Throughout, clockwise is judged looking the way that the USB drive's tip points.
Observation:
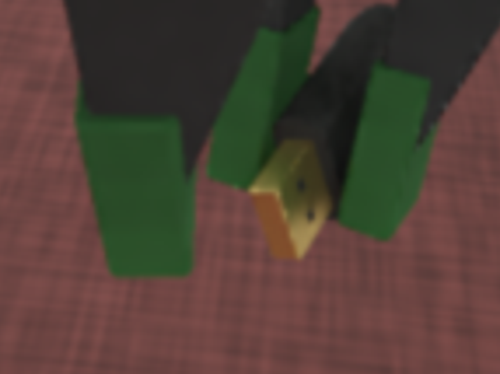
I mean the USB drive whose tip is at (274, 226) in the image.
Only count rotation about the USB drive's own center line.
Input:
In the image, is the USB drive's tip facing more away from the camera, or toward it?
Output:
Toward

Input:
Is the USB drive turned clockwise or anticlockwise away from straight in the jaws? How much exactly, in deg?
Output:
Clockwise, 21 deg
